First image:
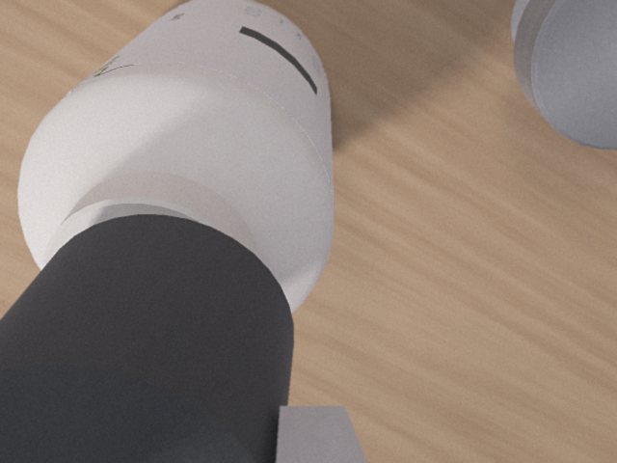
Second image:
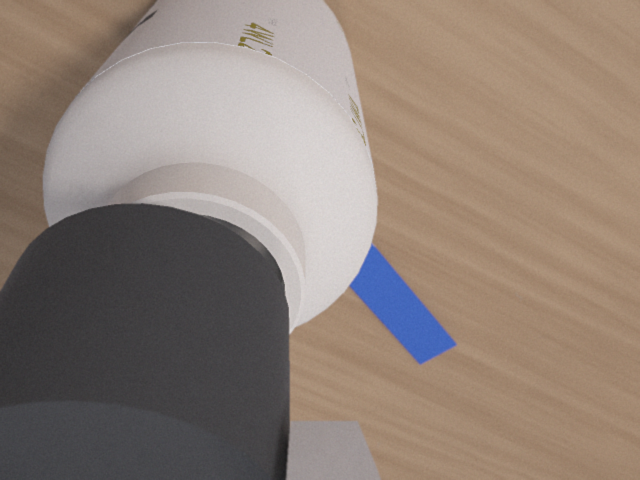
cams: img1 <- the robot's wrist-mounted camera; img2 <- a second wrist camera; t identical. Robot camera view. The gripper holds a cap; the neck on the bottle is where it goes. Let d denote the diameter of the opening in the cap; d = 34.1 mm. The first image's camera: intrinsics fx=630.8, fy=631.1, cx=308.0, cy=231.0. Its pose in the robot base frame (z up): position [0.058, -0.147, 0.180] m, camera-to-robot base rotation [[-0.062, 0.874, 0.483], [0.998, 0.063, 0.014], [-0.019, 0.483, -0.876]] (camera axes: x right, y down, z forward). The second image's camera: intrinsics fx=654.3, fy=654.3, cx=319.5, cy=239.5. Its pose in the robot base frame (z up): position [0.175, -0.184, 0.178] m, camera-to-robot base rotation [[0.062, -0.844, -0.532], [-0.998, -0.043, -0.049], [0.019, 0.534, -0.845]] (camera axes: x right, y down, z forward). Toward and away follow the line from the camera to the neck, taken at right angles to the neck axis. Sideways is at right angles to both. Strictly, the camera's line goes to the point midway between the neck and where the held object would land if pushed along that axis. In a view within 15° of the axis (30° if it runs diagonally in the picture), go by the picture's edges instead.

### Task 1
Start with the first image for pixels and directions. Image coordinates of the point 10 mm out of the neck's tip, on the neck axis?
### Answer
(129, 335)
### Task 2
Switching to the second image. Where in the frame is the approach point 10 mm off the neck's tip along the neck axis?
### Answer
(183, 337)
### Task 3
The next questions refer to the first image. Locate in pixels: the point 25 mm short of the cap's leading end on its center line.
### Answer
(111, 462)
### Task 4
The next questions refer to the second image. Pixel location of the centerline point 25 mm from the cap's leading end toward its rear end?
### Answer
(113, 474)
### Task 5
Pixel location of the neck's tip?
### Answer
(193, 292)
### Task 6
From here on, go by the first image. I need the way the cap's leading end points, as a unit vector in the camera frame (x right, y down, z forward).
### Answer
[0.04, -0.45, 0.89]
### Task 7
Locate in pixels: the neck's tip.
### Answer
(147, 294)
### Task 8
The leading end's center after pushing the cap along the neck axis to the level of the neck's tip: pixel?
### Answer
(176, 300)
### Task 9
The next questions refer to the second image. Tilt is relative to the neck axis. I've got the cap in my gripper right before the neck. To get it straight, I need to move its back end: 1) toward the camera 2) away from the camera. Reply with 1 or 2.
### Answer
1
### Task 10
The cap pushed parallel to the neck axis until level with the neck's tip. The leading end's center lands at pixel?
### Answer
(162, 287)
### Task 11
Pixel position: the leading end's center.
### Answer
(152, 319)
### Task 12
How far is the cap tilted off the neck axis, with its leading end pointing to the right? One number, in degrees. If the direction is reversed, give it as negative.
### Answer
-1.9
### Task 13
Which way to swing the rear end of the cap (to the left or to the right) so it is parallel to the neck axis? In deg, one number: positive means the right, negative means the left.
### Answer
-1.9
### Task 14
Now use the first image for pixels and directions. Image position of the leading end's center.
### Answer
(166, 329)
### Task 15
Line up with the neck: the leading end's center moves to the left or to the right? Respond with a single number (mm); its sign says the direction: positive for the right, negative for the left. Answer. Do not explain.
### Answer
-4.5
